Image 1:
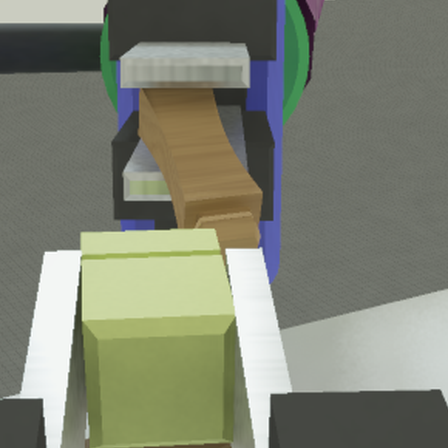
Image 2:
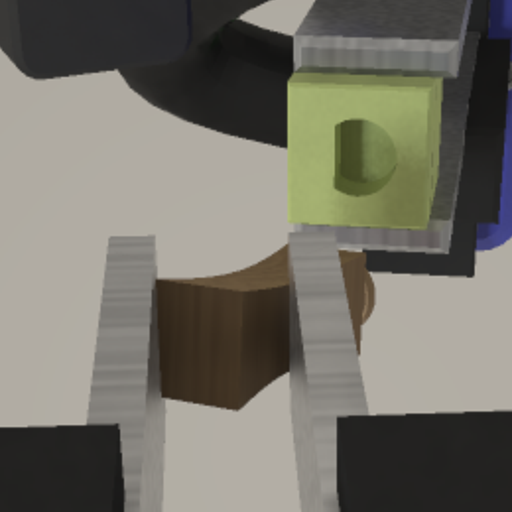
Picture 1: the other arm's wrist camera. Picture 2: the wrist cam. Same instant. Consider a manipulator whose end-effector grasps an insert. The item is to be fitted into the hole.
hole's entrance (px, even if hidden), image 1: [149, 289]
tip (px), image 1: [233, 250]
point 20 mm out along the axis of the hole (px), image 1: [141, 224]
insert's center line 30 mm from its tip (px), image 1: [177, 115]
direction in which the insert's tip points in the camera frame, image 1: [0.26, 0.74, -0.62]
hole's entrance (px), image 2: [357, 158]
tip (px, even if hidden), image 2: [345, 291]
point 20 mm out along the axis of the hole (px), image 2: [335, 211]
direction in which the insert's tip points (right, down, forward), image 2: [0.42, -0.24, 0.87]
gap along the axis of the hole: 10.8 mm
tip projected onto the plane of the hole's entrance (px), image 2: [356, 258]
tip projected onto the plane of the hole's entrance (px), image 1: [243, 286]
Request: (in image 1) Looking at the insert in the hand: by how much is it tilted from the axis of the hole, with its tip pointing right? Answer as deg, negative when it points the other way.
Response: 6
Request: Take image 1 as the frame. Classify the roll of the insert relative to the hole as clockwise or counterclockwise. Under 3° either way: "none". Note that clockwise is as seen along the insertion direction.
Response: none
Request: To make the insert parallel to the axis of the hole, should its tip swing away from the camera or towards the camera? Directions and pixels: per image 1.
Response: towards
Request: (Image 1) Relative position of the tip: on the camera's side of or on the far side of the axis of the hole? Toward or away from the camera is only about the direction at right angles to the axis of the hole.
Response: far side
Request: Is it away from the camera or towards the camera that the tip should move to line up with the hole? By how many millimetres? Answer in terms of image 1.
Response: towards, 2.2 mm
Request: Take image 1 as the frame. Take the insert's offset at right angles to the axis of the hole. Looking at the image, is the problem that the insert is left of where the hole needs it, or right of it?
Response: It's right of it.
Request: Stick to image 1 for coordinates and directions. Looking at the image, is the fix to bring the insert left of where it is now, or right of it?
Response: The fix is to bring it left.
